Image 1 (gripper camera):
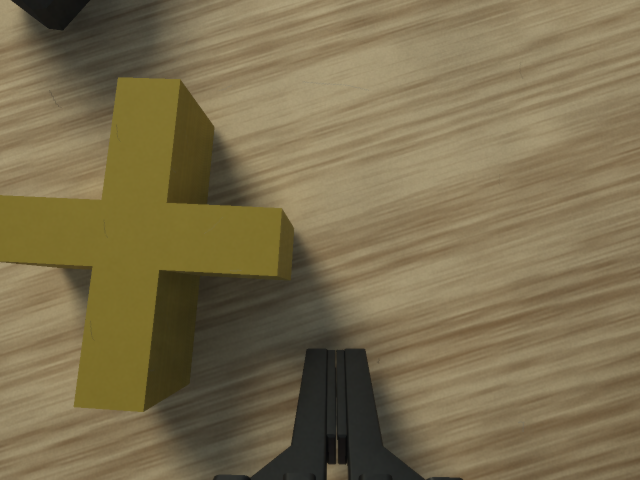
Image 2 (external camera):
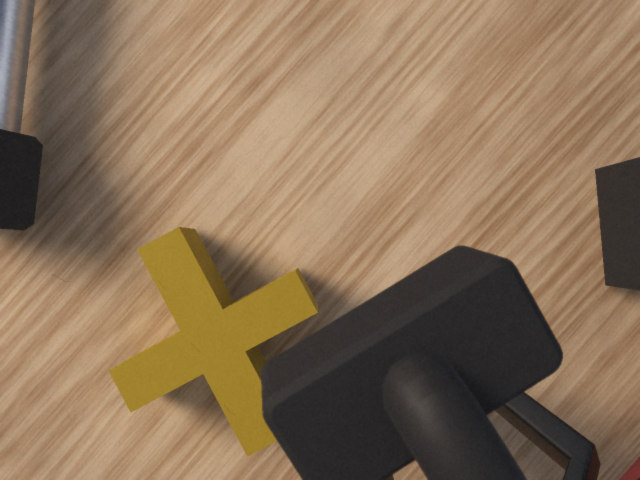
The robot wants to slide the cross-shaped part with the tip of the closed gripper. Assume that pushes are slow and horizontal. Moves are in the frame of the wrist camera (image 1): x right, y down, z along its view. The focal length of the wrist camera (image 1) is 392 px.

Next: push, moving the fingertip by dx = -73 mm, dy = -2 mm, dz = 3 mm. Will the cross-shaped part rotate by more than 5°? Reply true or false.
true

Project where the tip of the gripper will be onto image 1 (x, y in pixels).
(100, 352)

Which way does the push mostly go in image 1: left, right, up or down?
left

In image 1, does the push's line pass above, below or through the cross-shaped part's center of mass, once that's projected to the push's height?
Below it

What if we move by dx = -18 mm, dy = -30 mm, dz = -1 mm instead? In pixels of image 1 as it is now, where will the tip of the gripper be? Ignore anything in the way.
(276, 262)

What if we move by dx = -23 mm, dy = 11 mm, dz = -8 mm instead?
(254, 410)

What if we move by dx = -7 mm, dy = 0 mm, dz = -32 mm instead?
(309, 408)

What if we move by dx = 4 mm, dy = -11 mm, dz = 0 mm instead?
(348, 325)
